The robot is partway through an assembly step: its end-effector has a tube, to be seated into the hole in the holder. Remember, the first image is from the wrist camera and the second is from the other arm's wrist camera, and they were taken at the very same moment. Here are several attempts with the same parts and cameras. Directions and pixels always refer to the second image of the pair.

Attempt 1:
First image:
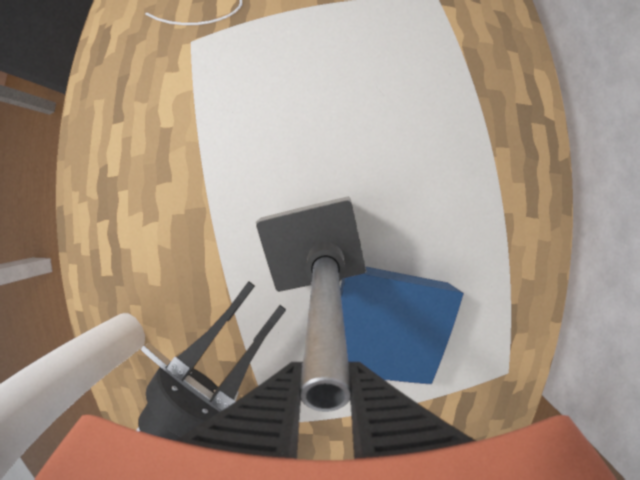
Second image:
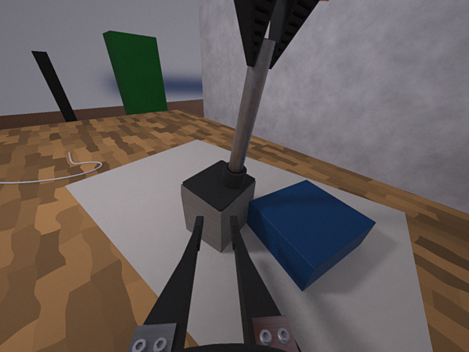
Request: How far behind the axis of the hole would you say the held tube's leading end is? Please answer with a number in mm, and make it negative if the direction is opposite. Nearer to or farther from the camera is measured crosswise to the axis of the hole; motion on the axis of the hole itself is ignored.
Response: 0.0

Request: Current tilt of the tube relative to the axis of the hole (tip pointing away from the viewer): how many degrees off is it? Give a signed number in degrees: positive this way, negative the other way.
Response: 0.0

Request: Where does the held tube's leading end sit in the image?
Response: (235, 168)

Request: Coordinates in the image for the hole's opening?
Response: (235, 168)

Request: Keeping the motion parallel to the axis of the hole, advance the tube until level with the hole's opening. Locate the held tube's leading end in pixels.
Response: (235, 168)

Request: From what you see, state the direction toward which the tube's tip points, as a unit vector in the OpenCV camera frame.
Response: [-0.18, 0.77, 0.61]

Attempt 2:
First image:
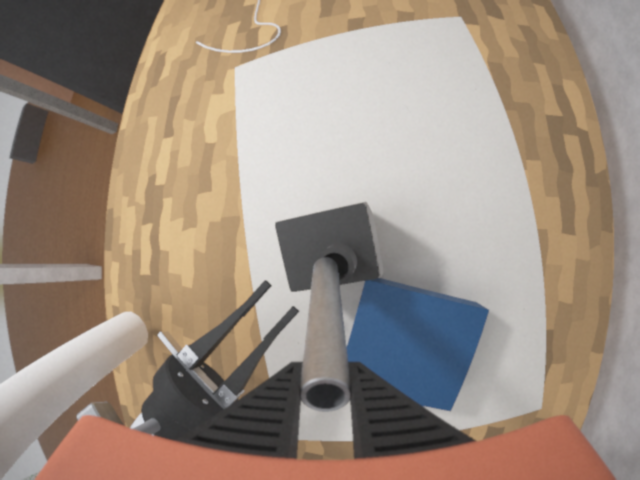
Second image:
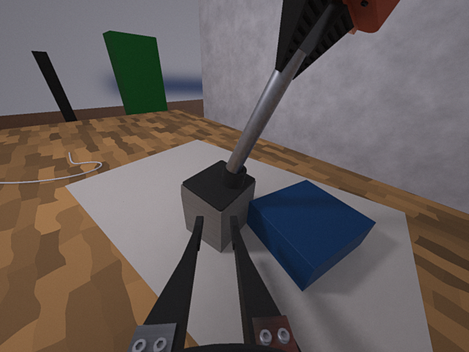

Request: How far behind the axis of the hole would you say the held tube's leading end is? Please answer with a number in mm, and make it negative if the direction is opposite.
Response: -5.6

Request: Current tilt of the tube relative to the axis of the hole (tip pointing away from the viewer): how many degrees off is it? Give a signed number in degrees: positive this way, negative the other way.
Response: -3.6

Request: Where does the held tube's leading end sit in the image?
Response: (232, 168)

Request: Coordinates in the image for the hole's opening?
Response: (235, 168)

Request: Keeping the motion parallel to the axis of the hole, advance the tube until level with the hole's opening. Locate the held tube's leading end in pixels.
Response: (232, 170)

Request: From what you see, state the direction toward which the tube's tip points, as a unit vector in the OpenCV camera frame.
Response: [-0.41, 0.74, 0.54]

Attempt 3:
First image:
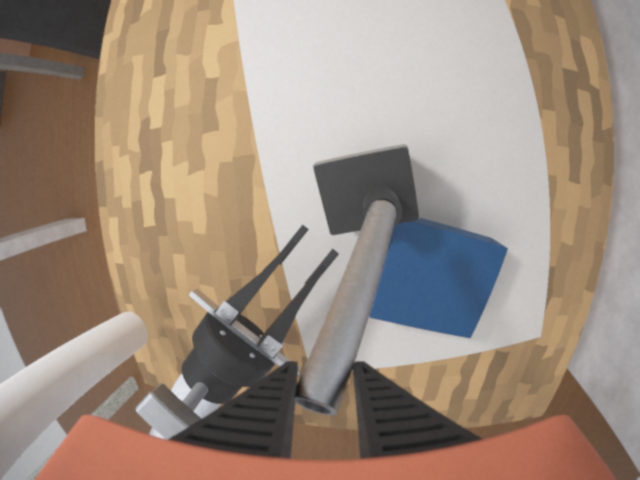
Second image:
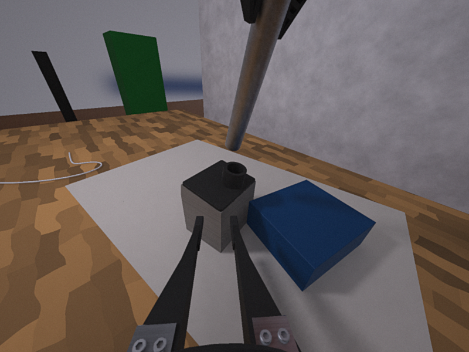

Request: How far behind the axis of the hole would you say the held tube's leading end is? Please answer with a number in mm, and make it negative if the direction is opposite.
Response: 4.2

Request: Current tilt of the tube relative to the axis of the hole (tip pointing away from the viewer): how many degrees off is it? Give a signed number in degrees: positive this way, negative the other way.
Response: 21.3

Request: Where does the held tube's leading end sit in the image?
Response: (232, 144)

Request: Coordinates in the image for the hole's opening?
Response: (235, 168)

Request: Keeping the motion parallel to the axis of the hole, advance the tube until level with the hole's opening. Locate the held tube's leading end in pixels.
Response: (228, 165)

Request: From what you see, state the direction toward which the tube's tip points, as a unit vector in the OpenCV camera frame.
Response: [-0.19, 0.49, 0.85]

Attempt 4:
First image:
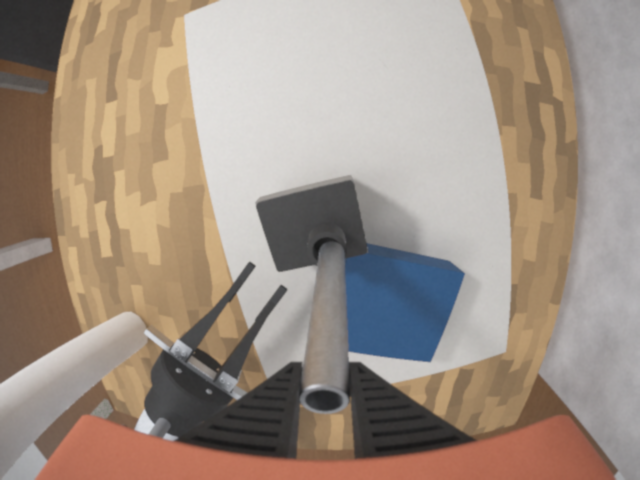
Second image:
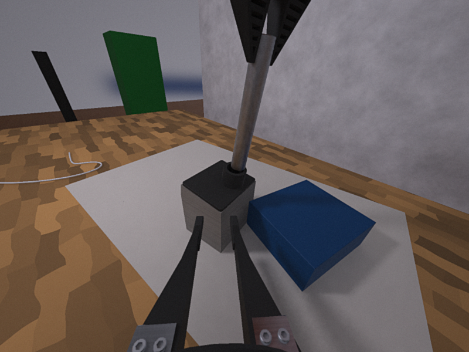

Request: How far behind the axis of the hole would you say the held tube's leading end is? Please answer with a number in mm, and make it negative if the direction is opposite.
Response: 2.3

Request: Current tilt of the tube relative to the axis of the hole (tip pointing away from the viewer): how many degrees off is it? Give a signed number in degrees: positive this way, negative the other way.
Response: 1.7

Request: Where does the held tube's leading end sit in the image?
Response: (238, 166)

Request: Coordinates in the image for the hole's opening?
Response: (235, 168)

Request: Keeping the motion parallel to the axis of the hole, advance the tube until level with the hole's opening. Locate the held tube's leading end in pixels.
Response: (237, 167)

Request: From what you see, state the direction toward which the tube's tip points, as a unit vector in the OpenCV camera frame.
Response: [-0.15, 0.76, 0.63]

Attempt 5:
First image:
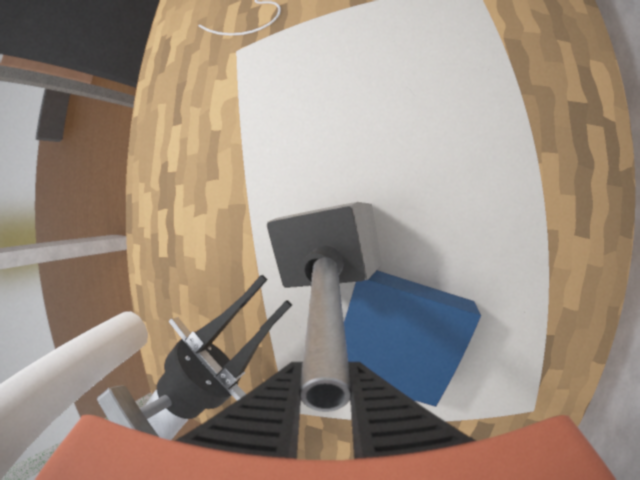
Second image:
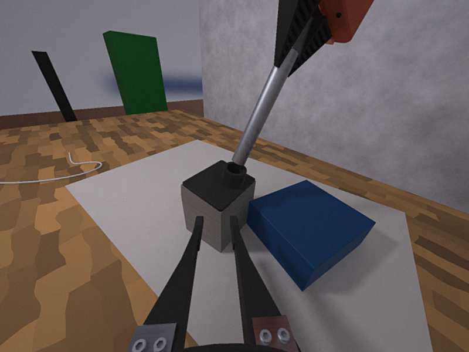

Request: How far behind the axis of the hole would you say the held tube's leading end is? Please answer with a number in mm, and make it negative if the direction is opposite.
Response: 9.3

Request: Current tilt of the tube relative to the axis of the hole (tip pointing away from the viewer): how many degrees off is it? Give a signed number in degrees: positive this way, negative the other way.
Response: -14.6

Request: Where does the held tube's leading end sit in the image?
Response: (238, 161)

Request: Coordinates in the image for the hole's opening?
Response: (235, 168)

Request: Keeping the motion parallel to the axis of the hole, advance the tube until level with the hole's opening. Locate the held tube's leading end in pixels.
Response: (237, 164)

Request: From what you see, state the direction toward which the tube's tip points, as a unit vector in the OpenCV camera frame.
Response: [-0.40, 0.84, 0.38]
